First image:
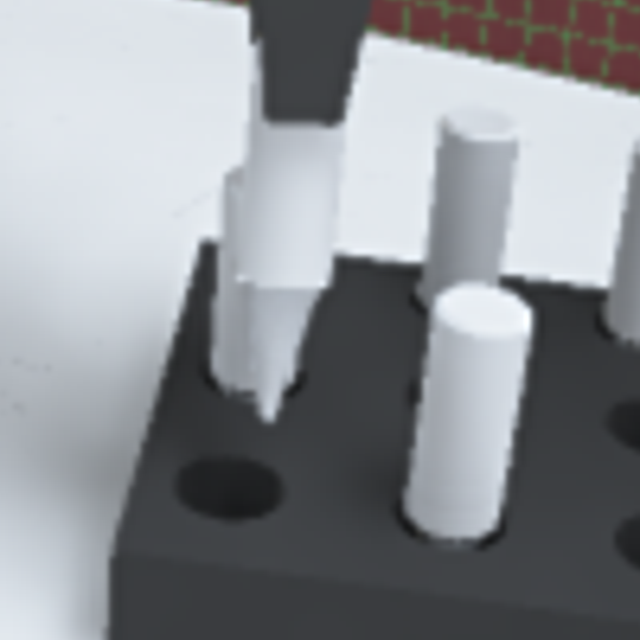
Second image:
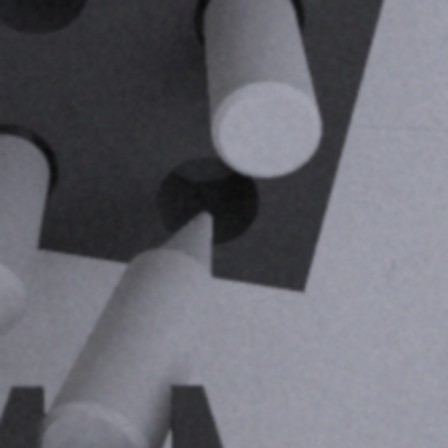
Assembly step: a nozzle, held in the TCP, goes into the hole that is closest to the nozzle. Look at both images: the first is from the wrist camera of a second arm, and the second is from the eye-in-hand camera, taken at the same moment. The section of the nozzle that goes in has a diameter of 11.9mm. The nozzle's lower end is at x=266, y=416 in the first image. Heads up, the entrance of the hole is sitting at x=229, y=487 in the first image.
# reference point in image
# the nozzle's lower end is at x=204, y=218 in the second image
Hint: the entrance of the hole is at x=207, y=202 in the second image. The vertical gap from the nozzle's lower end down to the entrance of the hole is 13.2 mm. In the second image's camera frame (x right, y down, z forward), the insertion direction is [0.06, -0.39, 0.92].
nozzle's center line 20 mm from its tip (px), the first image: x=280, y=293
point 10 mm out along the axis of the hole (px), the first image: x=233, y=435
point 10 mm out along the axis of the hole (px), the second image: x=209, y=234
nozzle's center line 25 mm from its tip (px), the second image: x=166, y=300
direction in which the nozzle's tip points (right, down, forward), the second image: [0.31, -0.32, 0.89]
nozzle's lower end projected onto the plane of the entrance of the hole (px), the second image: x=202, y=177
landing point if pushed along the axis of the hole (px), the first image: x=260, y=484

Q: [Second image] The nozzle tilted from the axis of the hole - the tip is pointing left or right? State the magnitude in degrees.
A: 14.7 degrees right

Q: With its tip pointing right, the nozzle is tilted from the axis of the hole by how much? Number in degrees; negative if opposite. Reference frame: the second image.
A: +14.7

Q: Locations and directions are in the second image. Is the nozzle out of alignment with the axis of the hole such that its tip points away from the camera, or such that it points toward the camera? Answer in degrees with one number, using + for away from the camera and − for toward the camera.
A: +4.2

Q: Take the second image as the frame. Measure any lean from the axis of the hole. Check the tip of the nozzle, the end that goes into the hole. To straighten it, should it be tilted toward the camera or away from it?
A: Toward the camera

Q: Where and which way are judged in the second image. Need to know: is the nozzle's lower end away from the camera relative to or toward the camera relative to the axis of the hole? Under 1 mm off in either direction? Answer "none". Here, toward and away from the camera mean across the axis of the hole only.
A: toward

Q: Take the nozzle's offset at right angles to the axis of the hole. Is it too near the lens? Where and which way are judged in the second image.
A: Yes

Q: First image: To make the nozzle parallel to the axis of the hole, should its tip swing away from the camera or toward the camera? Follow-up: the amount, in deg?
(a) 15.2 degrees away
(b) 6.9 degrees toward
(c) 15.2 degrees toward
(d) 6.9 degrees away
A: a

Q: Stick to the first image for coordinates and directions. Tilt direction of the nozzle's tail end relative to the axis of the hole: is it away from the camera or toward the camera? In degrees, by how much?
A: 15.2 degrees away

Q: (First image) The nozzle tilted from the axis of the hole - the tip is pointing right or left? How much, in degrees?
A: 1.5 degrees left

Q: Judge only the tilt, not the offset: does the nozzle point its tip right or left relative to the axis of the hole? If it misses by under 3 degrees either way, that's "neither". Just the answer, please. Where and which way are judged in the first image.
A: neither
